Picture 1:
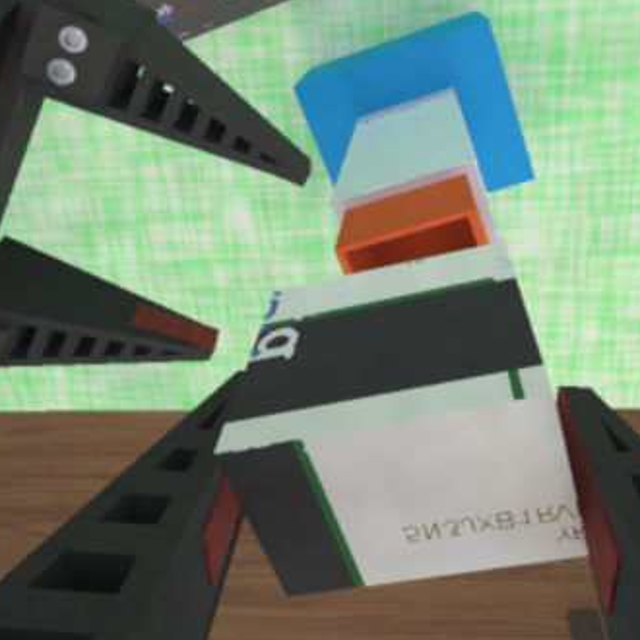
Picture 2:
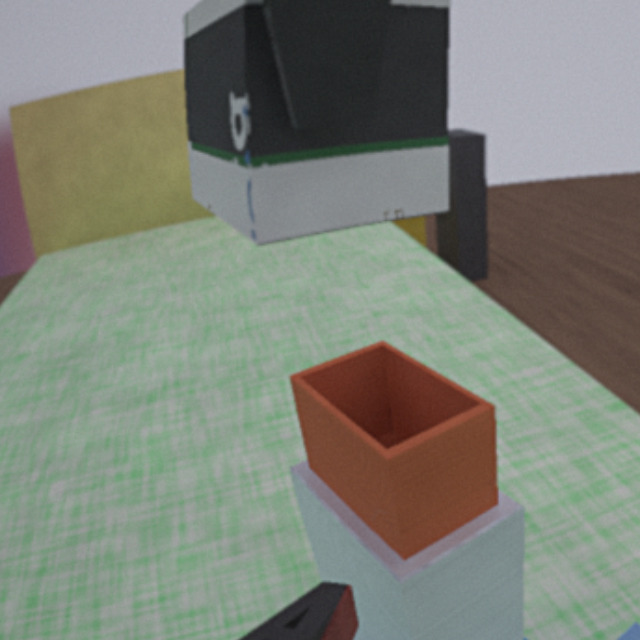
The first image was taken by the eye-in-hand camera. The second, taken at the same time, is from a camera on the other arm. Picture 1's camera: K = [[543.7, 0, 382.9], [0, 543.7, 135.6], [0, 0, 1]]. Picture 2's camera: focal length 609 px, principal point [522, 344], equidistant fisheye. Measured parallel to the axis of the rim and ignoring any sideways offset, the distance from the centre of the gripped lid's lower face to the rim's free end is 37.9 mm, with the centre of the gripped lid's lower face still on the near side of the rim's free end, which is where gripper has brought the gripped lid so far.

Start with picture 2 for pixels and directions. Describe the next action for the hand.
Tilt the gripped lid's back end 2° left, pivoting on its leading end. Turn it 4° counterclockwise, as seen from its back end. Shift the gripped lid 0.0102 m right and 0.0038 m away from the camera. Then slide it straight on.

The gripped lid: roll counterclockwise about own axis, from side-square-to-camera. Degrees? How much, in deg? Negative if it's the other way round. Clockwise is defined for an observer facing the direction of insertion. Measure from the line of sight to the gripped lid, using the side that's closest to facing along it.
20

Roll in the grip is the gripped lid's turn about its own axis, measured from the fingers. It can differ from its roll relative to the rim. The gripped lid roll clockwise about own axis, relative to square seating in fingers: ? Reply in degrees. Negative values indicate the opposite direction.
-16
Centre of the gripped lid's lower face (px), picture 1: [406, 328]
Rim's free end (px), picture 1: [417, 268]
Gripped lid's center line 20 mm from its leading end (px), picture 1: [406, 419]
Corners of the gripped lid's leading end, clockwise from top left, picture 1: [274, 289], [504, 240], [533, 366], [321, 405]
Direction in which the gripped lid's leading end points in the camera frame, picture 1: [0.04, -0.35, 0.94]
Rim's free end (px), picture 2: [384, 390]
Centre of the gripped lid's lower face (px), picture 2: [302, 203]
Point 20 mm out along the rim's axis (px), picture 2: [373, 291]
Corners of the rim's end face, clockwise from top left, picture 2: [288, 375], [382, 340], [495, 405], [387, 459]
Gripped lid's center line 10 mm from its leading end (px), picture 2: [299, 140]
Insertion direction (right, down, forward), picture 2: [0.00, 0.89, 0.45]
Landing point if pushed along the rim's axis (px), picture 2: [332, 408]
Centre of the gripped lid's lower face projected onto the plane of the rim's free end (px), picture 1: [408, 231]

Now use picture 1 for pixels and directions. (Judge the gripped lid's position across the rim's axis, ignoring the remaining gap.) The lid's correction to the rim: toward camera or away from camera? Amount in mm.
Away from camera, 10.7 mm.

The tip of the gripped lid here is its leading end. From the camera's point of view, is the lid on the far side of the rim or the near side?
The near side
